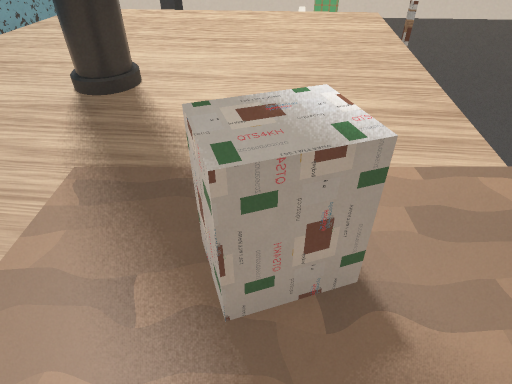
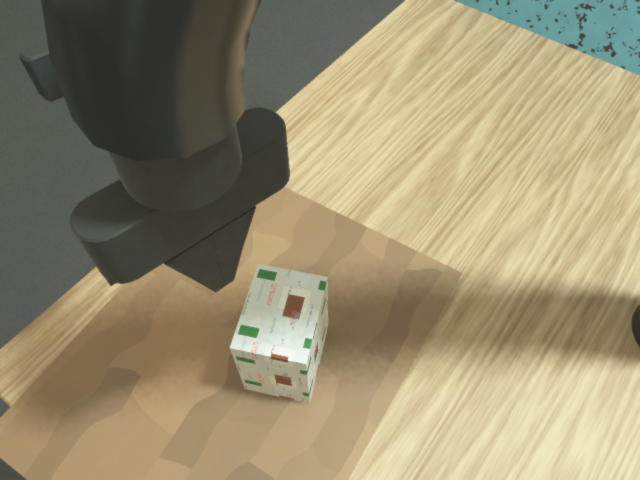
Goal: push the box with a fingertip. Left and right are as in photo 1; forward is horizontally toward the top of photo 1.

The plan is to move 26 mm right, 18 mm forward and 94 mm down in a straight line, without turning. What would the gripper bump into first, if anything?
Nothing
